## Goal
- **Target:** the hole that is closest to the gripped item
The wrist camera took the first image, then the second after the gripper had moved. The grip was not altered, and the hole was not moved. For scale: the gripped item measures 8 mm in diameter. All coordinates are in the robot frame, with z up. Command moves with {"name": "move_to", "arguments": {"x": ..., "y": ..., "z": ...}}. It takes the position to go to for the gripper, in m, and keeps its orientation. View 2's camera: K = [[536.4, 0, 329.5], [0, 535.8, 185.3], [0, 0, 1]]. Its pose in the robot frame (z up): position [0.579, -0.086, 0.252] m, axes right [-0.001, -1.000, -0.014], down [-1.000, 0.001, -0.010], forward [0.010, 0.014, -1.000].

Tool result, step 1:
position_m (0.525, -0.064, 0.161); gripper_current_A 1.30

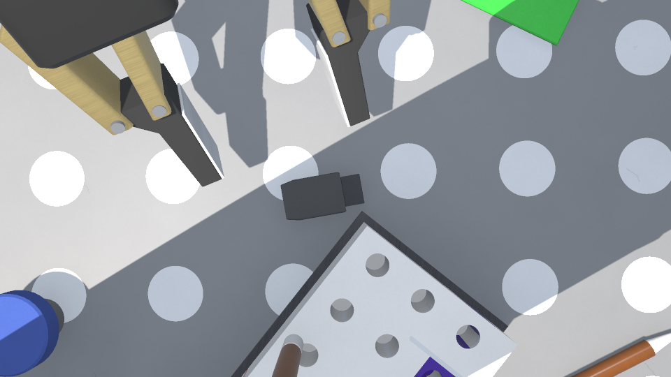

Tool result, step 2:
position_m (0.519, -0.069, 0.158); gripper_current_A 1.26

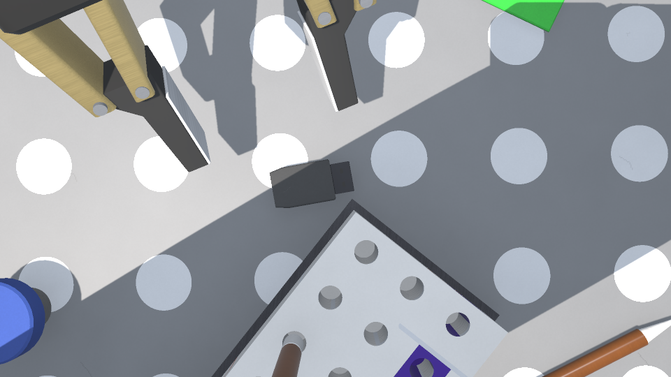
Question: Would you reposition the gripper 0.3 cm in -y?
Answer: {"name": "move_to", "arguments": {"x": 0.519, "y": -0.072, "z": 0.158}}

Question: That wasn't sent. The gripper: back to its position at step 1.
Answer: {"name": "move_to", "arguments": {"x": 0.525, "y": -0.064, "z": 0.161}}

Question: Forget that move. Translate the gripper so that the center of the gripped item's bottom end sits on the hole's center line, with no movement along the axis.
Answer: {"name": "move_to", "arguments": {"x": 0.518, "y": -0.069, "z": 0.158}}
